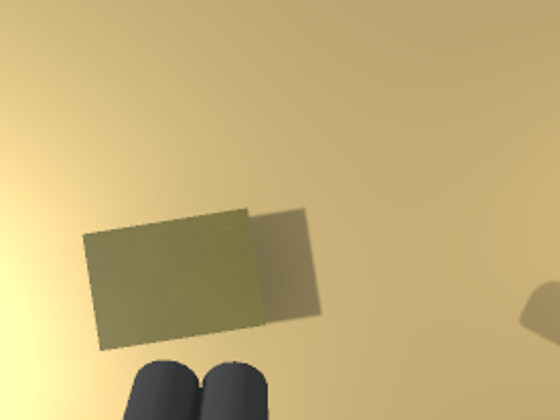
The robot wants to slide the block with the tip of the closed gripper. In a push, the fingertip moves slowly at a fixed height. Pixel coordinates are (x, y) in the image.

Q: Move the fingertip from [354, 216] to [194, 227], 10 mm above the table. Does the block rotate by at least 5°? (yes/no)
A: yes
